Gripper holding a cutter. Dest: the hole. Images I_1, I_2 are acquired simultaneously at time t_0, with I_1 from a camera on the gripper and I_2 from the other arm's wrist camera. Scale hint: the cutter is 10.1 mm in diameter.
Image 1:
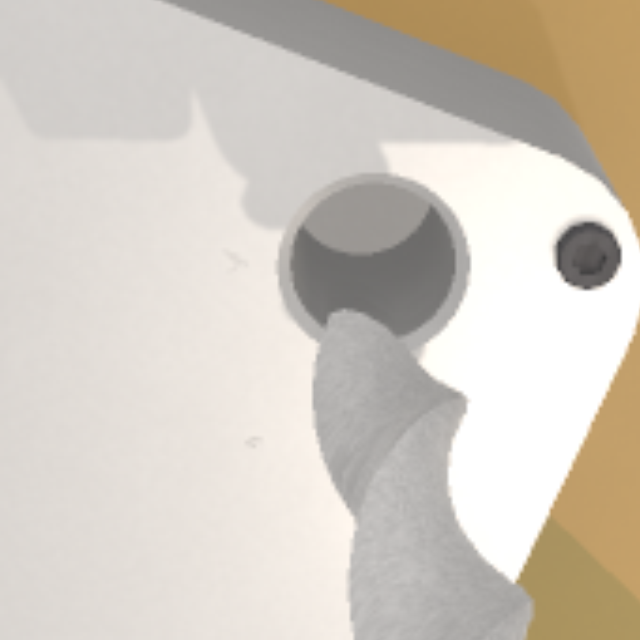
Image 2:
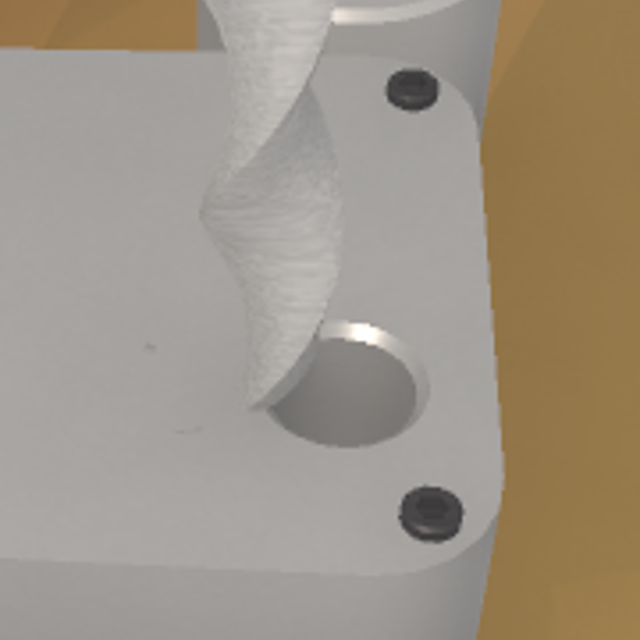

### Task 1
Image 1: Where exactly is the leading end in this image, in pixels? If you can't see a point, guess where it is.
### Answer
x=378, y=363

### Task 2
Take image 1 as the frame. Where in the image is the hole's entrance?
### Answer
x=373, y=267

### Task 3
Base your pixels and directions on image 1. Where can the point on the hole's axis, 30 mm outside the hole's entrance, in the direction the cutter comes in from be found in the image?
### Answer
x=395, y=419

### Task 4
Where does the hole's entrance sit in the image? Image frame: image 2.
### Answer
x=342, y=383

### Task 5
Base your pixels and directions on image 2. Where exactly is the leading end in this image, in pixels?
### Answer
x=278, y=363

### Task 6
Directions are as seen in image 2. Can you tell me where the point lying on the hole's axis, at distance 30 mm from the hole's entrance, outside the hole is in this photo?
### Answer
x=369, y=79

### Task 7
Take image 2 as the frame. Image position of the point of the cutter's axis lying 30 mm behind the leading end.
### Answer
x=265, y=77

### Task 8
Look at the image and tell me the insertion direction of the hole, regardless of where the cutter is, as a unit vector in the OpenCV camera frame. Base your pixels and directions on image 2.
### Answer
[0.06, 0.68, 0.73]

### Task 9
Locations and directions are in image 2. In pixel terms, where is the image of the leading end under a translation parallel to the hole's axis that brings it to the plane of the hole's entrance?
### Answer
x=276, y=401

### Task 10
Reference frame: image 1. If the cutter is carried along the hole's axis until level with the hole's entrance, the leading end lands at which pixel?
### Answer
x=375, y=343

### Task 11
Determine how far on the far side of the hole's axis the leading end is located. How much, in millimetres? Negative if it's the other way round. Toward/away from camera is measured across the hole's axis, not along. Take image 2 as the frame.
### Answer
-2.5

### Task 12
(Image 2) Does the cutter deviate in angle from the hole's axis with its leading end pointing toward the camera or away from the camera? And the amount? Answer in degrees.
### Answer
Away, 6°

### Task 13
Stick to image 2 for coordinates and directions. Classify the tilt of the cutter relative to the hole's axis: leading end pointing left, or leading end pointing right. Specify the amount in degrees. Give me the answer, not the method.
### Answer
Right, 4°

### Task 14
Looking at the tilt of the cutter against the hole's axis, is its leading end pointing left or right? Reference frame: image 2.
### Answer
Right
